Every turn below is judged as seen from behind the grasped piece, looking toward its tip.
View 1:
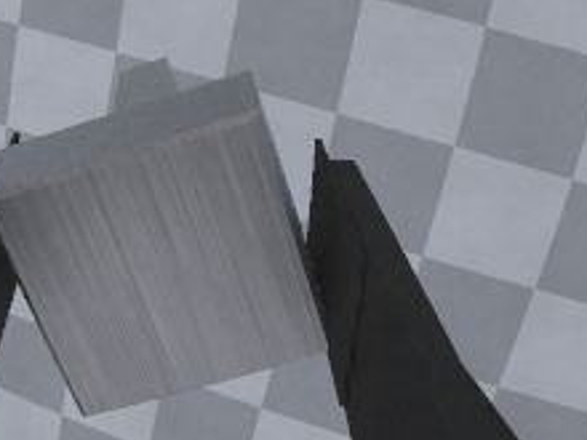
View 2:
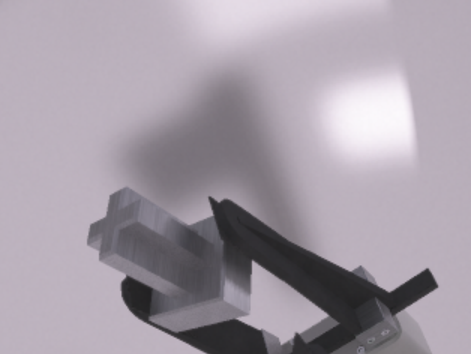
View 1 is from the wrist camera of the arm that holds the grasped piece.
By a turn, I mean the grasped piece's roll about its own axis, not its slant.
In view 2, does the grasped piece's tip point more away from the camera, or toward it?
toward
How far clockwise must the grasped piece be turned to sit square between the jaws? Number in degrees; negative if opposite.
20
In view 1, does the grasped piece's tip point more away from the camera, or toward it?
away
